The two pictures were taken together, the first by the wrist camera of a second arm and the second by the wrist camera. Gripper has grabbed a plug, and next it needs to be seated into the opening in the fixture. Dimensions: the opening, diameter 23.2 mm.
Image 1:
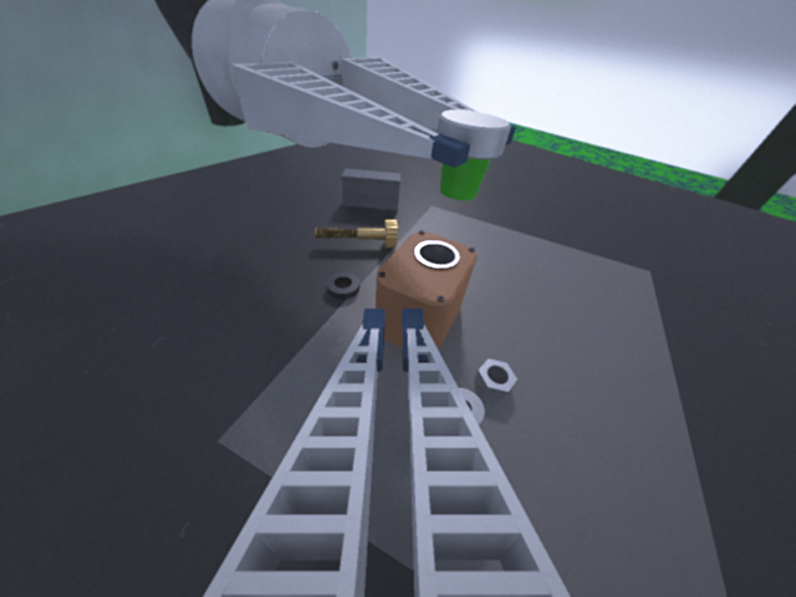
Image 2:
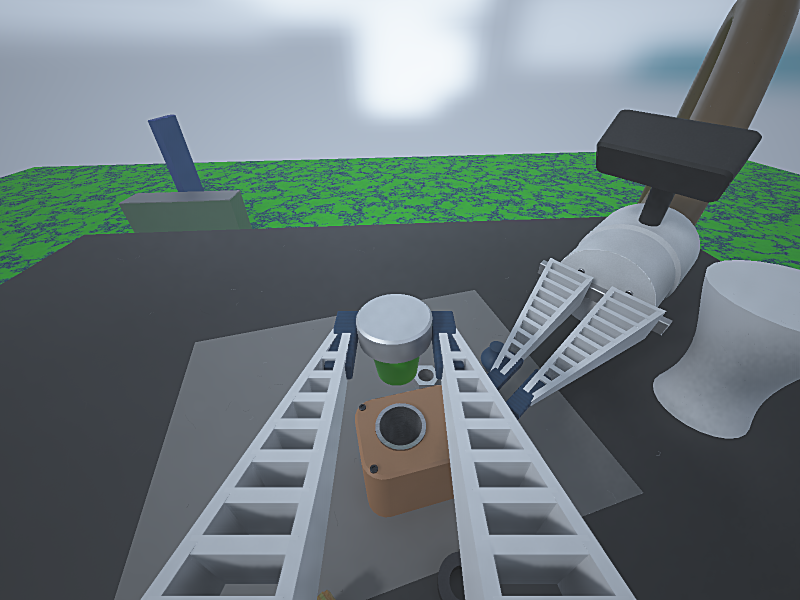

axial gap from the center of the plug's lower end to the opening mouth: 4.0 cm
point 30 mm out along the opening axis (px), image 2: (399, 390)
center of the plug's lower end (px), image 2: (397, 369)
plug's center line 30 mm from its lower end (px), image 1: (473, 127)
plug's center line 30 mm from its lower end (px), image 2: (394, 322)
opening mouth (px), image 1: (437, 253)
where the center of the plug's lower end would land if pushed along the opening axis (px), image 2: (398, 418)

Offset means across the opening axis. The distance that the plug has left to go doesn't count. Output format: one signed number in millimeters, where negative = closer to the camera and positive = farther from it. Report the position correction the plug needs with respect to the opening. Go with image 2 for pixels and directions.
-4

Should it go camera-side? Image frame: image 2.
Yes.
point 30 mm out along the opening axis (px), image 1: (446, 208)

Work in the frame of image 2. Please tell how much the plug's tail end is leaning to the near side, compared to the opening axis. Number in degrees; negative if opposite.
0.6
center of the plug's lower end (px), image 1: (457, 192)
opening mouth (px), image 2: (400, 424)
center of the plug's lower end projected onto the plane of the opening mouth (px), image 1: (443, 255)
